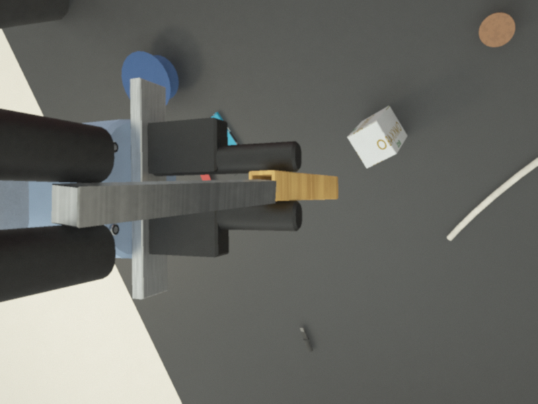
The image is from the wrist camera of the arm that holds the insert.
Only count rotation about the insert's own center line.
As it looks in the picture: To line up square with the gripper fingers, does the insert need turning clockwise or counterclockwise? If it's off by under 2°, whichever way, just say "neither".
Counterclockwise

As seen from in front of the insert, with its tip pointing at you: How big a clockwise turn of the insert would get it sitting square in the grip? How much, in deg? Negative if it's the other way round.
6

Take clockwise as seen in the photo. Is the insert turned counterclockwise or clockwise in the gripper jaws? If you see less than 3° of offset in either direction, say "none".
Clockwise
